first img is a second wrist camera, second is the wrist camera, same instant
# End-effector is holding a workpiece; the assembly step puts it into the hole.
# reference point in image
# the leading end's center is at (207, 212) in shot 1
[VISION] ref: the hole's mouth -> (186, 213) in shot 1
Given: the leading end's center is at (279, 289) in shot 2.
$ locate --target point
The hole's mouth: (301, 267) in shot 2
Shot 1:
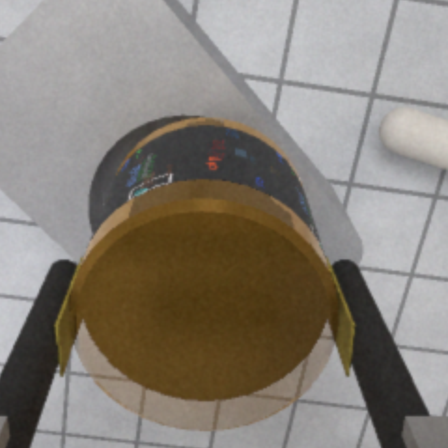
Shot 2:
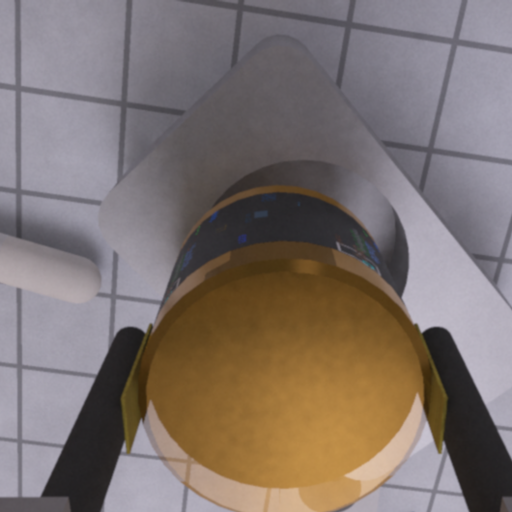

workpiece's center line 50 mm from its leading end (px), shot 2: (283, 363)
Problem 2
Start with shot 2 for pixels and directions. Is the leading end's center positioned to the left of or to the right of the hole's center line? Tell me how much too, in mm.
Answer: left, 6.8 mm
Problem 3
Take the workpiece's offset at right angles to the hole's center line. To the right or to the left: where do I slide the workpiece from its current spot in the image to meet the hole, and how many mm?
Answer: To the right, 6.8 mm
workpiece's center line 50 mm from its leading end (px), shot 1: (204, 289)
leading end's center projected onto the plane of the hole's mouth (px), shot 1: (206, 203)
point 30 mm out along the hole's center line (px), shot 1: (184, 250)
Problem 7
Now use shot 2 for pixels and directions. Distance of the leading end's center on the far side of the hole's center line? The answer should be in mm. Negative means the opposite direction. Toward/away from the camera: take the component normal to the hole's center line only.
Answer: +3.1
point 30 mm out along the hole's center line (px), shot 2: (304, 307)
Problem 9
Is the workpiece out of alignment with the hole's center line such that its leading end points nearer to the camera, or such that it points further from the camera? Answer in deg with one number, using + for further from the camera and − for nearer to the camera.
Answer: +2
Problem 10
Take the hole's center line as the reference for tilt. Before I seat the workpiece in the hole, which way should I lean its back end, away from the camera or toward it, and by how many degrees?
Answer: Away from the camera, by 2 degrees.
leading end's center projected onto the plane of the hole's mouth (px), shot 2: (279, 278)
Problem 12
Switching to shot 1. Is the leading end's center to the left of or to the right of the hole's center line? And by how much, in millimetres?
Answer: right, 6.6 mm
